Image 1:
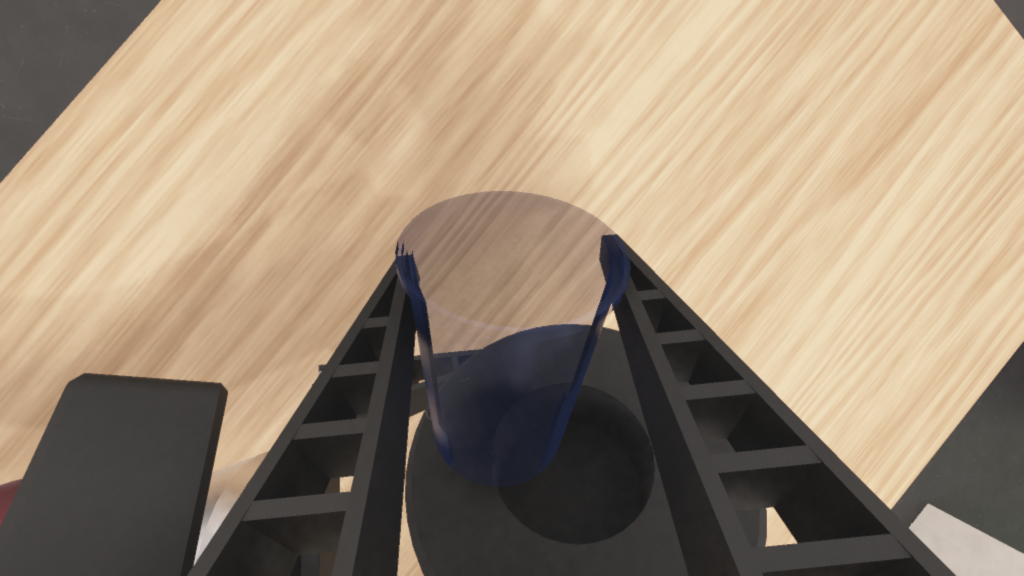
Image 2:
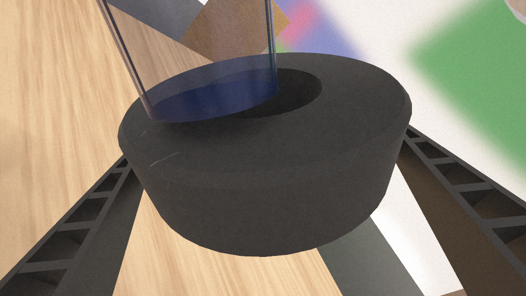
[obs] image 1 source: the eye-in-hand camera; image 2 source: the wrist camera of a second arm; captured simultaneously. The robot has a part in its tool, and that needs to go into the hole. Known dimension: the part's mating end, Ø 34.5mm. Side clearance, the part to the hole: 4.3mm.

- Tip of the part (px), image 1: (498, 423)
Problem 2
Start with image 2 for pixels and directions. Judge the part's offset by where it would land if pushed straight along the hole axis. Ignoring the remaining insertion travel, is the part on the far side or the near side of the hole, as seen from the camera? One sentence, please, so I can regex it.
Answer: It is on the near side.
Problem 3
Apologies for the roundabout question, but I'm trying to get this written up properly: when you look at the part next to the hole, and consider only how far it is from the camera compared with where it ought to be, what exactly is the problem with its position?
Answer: It's too close to the camera
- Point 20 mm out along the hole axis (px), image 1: (573, 416)
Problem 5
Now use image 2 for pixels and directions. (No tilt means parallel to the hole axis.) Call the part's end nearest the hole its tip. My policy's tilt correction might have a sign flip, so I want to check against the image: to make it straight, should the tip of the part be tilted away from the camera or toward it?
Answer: The tip should be tilted away from the camera.
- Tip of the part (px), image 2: (215, 98)
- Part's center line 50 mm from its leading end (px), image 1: (510, 283)
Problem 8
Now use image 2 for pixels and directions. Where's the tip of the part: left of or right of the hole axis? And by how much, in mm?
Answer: Left, 13.3 mm
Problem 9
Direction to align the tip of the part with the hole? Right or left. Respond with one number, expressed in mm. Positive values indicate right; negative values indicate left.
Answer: 13.3
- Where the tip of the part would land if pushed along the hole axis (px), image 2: (219, 114)
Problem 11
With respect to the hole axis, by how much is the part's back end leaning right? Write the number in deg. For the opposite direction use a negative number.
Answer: -1
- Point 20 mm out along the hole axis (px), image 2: (250, 21)
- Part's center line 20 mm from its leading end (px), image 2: (194, 13)
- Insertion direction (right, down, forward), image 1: [0.07, 0.70, 0.71]
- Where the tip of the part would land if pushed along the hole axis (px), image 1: (499, 431)
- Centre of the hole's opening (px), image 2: (258, 87)
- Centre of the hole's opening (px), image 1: (571, 453)
